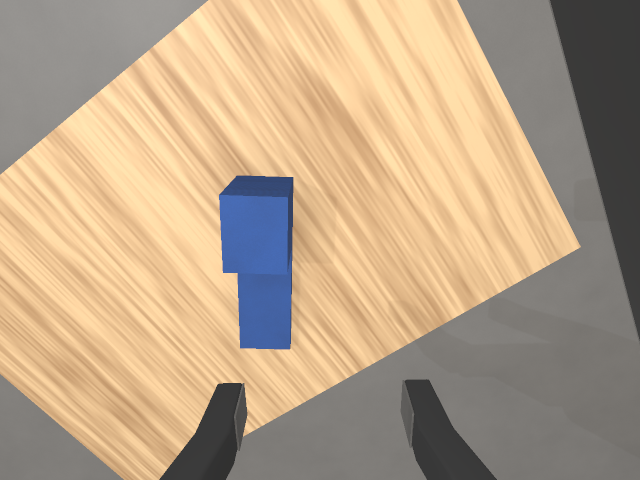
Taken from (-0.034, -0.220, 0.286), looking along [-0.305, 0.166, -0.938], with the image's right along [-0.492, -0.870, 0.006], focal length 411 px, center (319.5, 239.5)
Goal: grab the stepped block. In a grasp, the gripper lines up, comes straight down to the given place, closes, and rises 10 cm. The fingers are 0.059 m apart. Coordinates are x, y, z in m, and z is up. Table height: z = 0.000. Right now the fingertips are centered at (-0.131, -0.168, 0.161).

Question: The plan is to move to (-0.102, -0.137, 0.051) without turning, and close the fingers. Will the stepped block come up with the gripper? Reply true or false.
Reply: true

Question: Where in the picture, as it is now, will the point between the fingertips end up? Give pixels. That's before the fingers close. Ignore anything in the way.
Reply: (255, 259)

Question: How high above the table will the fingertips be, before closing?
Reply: 0.051 m

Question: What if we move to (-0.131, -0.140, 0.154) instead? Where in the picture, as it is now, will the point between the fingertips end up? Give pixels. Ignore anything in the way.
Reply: (263, 413)
